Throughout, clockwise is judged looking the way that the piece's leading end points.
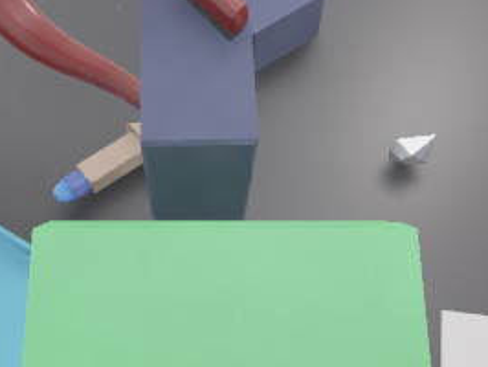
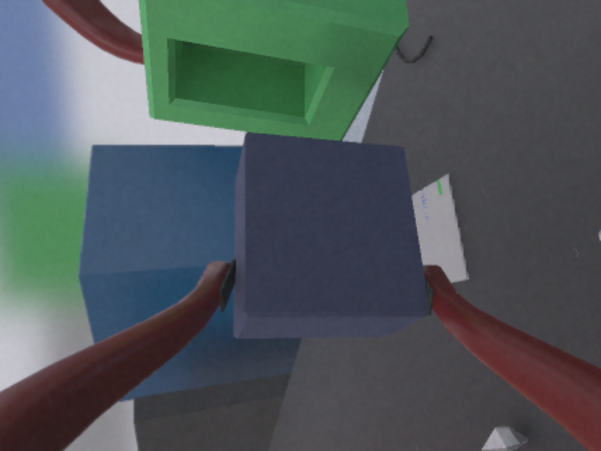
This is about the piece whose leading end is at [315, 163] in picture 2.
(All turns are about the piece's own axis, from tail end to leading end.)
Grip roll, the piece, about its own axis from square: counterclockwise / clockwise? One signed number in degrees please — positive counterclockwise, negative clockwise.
-14
